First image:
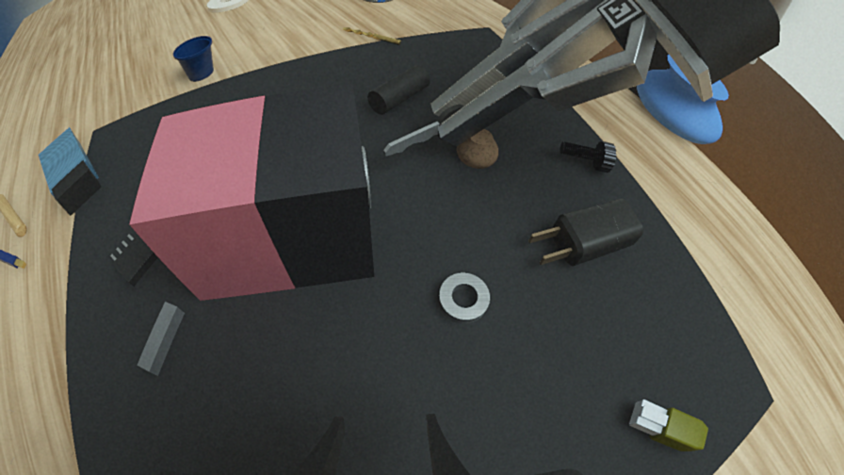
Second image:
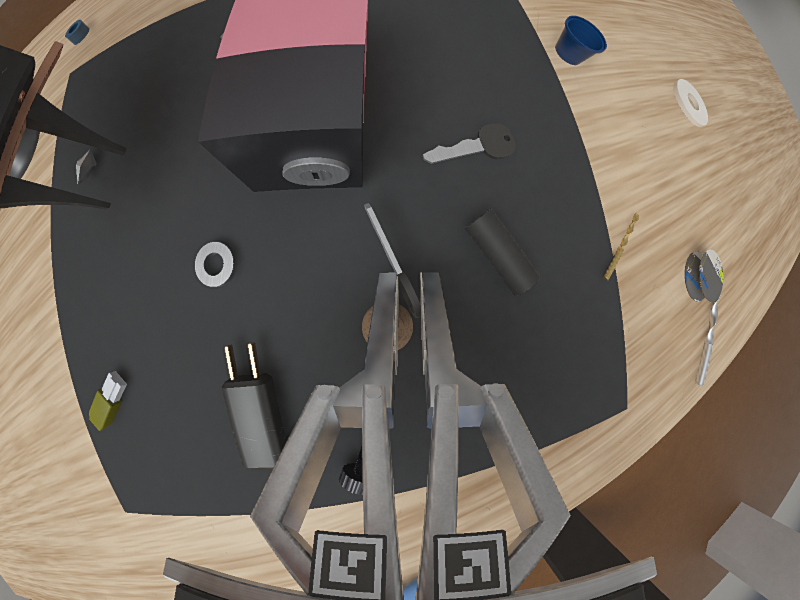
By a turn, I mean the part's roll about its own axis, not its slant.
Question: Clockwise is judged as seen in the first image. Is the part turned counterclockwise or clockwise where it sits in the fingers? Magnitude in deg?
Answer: counterclockwise, 7°
